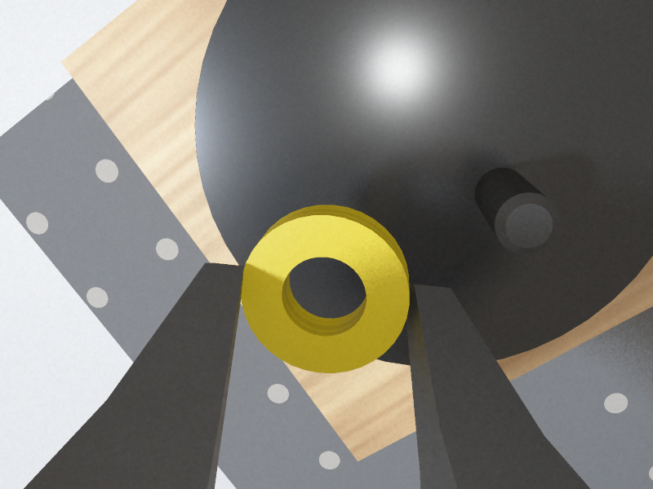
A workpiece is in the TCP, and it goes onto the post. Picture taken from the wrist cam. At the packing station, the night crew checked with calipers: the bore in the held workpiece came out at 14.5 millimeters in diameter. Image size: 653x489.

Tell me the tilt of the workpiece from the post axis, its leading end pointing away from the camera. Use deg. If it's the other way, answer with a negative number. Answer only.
0

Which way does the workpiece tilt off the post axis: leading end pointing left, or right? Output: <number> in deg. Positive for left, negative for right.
-2

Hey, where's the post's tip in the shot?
[529, 226]

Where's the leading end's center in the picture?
[328, 281]

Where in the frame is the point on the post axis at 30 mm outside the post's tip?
[575, 280]

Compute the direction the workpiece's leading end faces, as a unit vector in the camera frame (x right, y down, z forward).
[0.12, -0.29, 0.95]

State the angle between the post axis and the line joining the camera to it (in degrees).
19

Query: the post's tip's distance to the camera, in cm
12.2 cm

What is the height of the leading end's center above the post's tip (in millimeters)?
8

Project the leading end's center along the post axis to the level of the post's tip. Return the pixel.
[332, 267]

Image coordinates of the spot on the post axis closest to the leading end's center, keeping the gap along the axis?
[539, 238]
